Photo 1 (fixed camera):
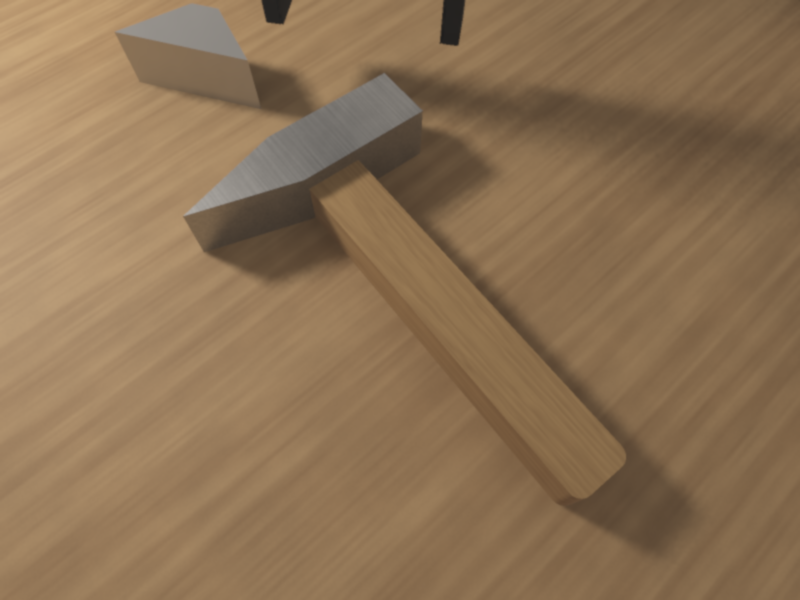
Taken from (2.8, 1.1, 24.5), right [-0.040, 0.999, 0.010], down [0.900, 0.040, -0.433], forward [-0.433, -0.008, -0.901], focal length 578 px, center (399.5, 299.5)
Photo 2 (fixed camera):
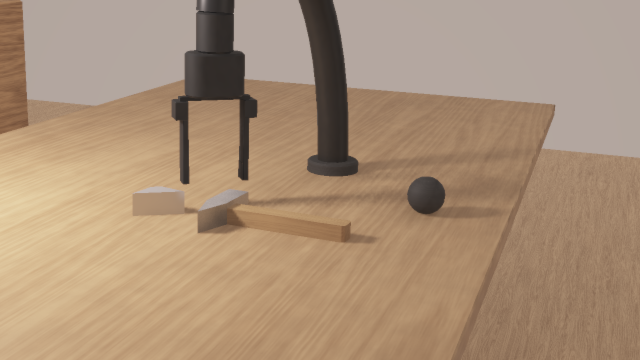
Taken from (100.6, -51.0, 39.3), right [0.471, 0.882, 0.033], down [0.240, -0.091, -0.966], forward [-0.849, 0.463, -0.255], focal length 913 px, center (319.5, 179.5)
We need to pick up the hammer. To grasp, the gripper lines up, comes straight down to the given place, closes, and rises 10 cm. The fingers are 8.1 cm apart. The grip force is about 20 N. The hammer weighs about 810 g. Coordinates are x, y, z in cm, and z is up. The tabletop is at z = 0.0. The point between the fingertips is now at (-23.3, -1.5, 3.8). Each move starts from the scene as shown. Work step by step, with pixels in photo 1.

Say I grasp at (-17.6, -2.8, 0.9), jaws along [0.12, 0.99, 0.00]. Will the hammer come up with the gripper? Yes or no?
Open fingertips: (260, 130) and (413, 150)
Their height above the table: 0.9 cm
Way in: a finger hits the hammer at (417, 106).
Answer: No

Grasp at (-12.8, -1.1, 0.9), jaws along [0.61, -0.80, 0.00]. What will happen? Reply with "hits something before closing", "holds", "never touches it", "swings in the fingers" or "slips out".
Open fingertips: (289, 261) and (429, 181)
Their height above the table: 0.9 cm
Way in: clear.
The fingers overlap it by 1.4 cm from their tips.
Width at the pads: 2.8 cm
Once gripped, the pads press on it head-on.
Weight: about 810 g
Center of mass: (334, 172), 2.8 cm horizontally from the middle of where it's gripped
The pads can hold that.
Answer: holds

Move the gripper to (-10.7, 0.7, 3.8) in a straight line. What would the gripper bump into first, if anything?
Path of the gripper's tip: (365, 18) to (397, 225)
Height above the table: 3.8 cm to 3.8 cm
Nothing is in the way.
Answer: Nothing
